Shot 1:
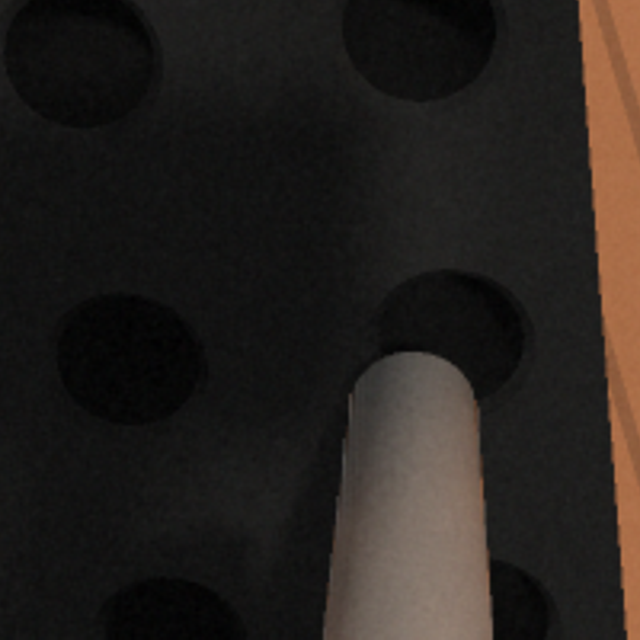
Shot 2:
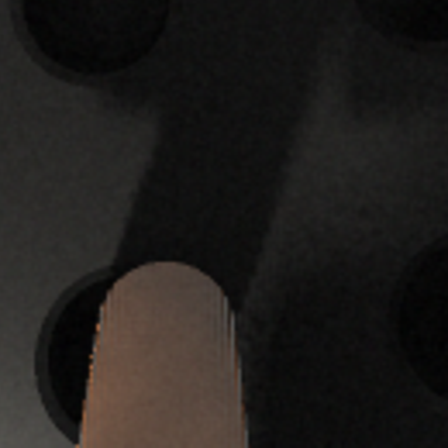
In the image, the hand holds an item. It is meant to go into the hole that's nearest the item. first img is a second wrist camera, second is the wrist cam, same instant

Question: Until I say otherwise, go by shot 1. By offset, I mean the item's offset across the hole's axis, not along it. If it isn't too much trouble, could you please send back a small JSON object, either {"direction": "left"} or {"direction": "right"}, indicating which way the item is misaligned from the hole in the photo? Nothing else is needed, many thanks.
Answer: {"direction": "left"}
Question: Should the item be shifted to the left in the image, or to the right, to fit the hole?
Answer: It should be shifted to the right.
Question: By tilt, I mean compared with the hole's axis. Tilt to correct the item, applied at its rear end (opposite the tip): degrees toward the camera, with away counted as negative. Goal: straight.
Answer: -6.4°
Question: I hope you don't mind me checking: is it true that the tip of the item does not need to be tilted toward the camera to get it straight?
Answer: No
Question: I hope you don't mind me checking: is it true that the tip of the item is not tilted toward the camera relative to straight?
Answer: Yes
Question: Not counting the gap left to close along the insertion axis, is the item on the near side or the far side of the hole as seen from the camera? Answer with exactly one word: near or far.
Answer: far
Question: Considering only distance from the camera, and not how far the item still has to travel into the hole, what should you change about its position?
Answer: Move it closer to the camera
